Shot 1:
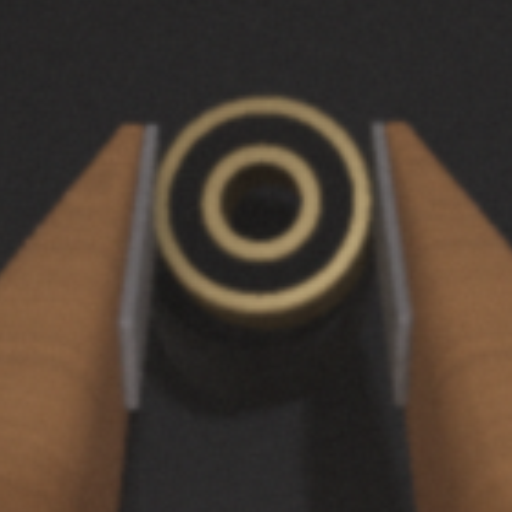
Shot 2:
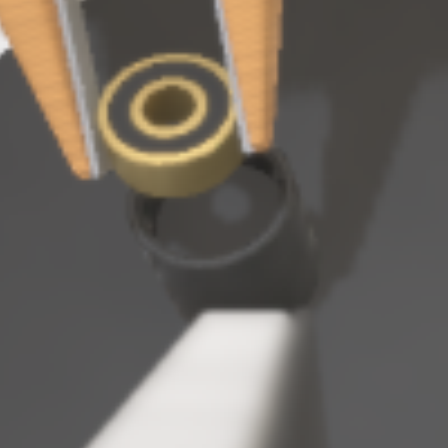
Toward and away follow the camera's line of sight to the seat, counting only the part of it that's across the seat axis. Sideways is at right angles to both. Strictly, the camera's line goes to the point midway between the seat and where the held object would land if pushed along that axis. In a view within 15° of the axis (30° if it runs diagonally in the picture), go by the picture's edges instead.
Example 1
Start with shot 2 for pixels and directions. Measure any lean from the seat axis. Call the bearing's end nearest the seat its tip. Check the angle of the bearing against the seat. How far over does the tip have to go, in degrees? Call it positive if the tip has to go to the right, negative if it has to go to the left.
+5°
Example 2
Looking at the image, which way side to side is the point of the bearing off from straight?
Left
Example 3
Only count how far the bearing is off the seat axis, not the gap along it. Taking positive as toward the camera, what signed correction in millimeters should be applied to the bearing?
+2 mm
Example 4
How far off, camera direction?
2 mm too far from the camera.
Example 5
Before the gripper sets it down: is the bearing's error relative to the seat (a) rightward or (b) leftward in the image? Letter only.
b
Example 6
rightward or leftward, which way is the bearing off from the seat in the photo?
leftward
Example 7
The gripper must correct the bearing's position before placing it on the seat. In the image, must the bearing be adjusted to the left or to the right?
To the right
